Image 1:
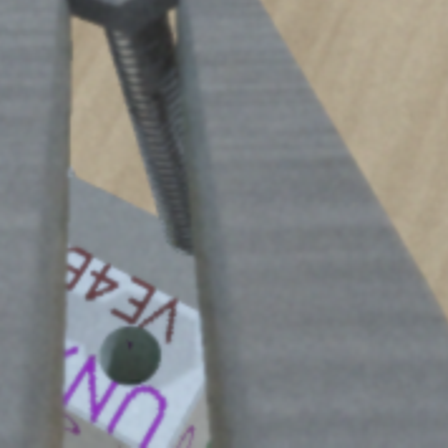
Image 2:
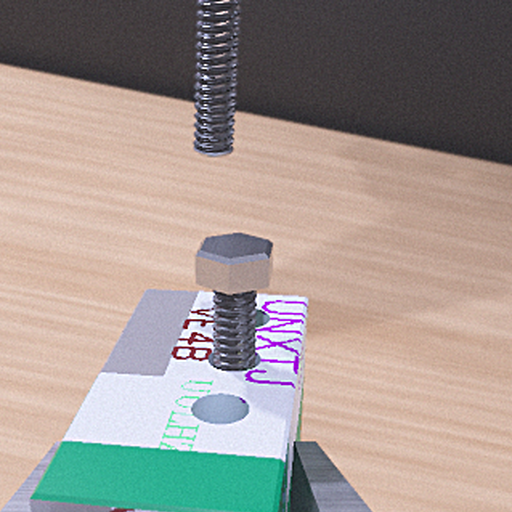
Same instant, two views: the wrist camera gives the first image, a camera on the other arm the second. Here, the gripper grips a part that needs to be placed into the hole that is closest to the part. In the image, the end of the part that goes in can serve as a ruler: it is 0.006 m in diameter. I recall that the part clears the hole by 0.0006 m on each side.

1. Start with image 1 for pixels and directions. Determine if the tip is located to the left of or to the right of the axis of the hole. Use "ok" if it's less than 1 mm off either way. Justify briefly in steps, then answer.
Tip at (192, 231), hole at (130, 355)
Gap along the axis ≈ 23.2 mm
Pushed straight in, it lands at (201, 339)
Its miss has a component of 72.5 px right
Scale that way ≈ 8.59 px/mm
Offset = 72.5 / 8.59 = 8.4 mm
So: Right
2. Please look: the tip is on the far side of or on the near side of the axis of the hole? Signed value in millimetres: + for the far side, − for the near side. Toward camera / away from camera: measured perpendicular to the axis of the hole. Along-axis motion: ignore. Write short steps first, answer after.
Image 1: tip at (192, 231), hole at (130, 355)
Image 2: tip at (213, 151), hole at (245, 318)
Let g be the gap along the axis, d the offset away from image 1's camera, and s the offset to the right in image 1
s ≈ 8.4 mm
In image 1 it looks 10.9 mm out along the axis: 0.45 g + 0.89 d - 0.05 s = 10.9
In image 2 it looks 23.9 mm out along the axis: 0.9 g - 0.21 d + 0.38 s = 23.9
Solving: g = 23.2 mm, d = 1.0 mm
So: 1.0
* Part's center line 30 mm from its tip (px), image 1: (145, 55)
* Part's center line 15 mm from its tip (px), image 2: (217, 40)
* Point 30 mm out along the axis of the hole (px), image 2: (248, 112)
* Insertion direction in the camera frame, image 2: [0.03, 0.86, 0.50]
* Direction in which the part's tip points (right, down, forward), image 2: [-0.02, 0.82, 0.57]
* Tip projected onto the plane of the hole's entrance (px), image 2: (214, 298)
